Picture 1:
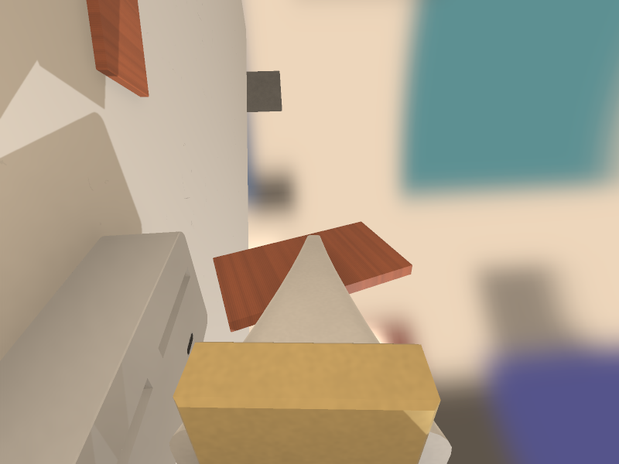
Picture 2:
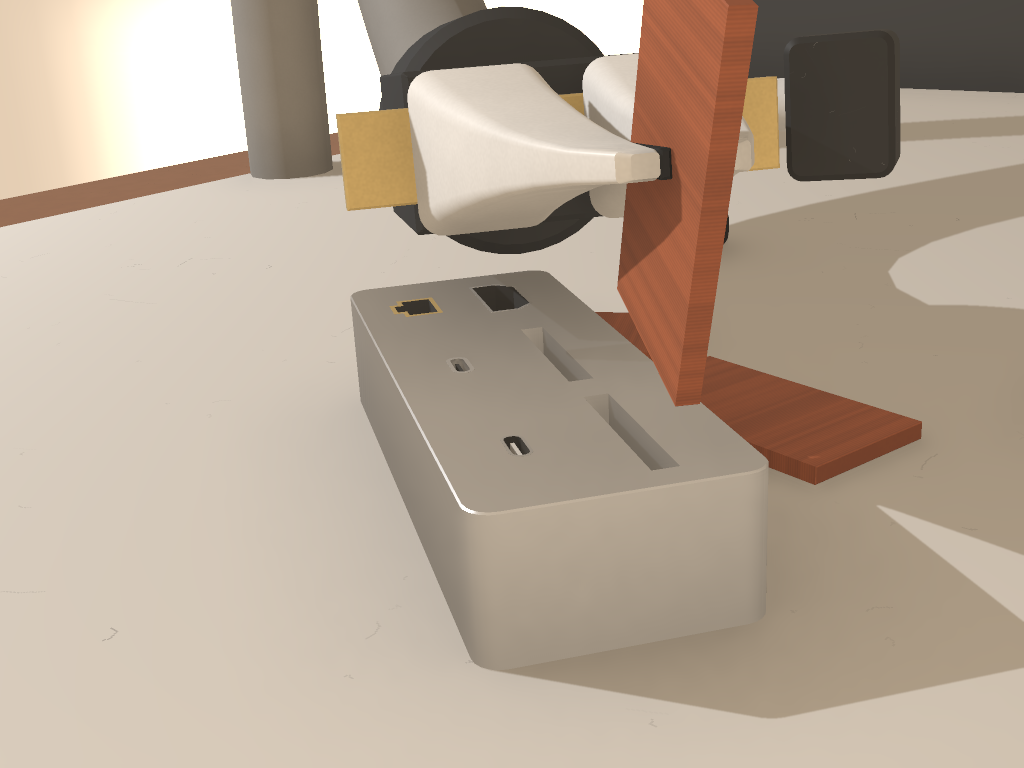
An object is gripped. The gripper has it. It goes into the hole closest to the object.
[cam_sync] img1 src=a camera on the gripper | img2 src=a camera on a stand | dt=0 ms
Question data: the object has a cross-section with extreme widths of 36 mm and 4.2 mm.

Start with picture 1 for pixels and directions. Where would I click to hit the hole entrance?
(176, 306)

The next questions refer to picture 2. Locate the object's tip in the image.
(655, 343)

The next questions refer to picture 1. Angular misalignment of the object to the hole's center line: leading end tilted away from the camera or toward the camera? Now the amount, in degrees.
12 degrees toward

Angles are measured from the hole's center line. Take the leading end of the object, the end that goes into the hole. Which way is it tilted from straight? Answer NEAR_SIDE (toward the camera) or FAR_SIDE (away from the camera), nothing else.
NEAR_SIDE

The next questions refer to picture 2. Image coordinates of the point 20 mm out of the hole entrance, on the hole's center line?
(625, 321)

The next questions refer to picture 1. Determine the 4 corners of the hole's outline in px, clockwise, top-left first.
(187, 266), (190, 276), (162, 358), (158, 348)

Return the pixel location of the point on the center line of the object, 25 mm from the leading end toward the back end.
(289, 271)

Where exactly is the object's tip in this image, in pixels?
(220, 290)

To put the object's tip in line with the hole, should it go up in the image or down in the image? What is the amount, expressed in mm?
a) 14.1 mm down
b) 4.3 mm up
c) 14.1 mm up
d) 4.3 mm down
d

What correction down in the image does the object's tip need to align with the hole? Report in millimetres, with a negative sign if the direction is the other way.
4.3

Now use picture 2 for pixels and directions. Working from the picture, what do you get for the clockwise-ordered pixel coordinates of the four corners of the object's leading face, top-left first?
(616, 289), (638, 288), (699, 404), (675, 407)

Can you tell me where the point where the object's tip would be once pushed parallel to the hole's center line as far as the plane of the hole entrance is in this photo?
(656, 427)

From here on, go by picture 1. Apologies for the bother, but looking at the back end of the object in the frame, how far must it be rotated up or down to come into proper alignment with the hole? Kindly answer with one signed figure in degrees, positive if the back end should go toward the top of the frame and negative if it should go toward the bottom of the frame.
-12°

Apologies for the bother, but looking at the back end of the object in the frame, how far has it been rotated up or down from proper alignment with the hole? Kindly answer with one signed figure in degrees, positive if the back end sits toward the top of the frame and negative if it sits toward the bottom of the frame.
+12°

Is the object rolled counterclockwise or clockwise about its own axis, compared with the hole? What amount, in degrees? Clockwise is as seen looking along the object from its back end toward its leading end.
3 degrees clockwise

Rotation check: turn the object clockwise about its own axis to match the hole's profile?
no

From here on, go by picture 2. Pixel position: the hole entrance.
(628, 428)

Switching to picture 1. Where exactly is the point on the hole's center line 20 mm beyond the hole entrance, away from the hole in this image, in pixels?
(235, 302)

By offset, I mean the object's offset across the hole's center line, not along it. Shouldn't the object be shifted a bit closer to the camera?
No

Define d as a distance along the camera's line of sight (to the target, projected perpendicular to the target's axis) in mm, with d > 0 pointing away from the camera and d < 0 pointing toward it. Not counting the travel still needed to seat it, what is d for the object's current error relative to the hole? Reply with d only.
-2.7

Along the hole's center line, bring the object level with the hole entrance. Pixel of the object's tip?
(174, 293)

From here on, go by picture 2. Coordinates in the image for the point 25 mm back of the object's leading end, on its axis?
(670, 216)

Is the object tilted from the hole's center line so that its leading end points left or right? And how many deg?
6 degrees left

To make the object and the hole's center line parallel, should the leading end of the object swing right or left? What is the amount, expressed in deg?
6 degrees right

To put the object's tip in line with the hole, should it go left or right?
left

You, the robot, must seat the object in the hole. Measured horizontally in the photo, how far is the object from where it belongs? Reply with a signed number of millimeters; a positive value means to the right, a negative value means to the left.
+5.1 mm
